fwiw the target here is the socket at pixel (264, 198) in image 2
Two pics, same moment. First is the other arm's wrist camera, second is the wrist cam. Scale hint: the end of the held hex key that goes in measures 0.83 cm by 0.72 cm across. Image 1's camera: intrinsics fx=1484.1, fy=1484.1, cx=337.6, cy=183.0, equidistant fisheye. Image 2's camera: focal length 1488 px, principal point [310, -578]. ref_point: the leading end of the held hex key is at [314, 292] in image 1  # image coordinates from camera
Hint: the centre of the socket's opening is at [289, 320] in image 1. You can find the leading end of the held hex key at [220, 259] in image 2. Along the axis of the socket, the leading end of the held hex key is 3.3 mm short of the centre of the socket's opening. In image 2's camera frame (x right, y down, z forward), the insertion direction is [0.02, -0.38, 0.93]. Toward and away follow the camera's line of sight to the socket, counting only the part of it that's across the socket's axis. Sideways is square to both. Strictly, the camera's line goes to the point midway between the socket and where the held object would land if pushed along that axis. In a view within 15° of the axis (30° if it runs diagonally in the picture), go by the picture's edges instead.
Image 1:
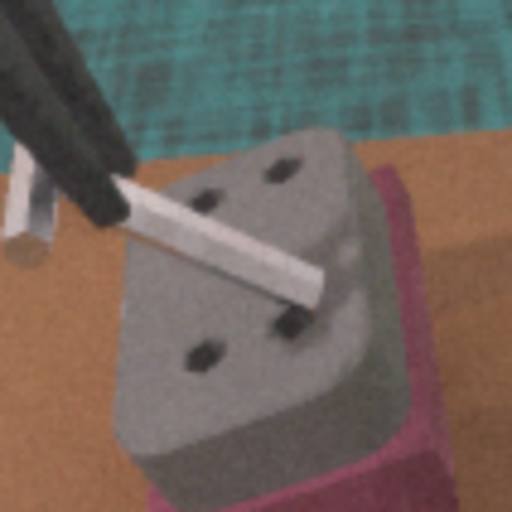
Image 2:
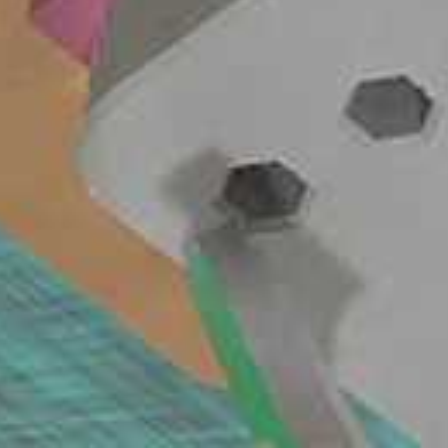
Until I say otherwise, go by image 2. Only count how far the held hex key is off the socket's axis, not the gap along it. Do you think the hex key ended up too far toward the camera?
No
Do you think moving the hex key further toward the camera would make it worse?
No
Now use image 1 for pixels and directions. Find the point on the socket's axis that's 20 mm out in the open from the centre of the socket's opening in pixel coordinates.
[237, 240]
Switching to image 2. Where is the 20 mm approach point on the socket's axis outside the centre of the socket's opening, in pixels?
[252, 392]
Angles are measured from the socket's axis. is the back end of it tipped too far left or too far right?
right
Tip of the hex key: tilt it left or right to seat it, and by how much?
Right by 17°
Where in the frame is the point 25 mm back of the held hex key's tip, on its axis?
[295, 411]
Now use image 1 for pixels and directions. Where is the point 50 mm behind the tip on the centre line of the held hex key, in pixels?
[55, 176]
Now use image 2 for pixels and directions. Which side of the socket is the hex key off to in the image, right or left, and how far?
Left, 3.9 mm
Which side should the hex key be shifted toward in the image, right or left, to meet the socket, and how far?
Right, 3.9 mm
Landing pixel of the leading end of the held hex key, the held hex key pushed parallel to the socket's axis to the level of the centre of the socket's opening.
[223, 230]
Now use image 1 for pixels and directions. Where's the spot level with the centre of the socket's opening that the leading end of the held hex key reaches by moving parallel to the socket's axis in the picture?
[322, 305]
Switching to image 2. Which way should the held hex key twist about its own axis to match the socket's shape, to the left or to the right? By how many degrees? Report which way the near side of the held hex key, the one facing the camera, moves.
Left, 3 degrees
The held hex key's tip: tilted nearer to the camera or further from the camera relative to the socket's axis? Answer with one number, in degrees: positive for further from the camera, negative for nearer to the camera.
25
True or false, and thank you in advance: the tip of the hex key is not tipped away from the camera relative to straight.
False
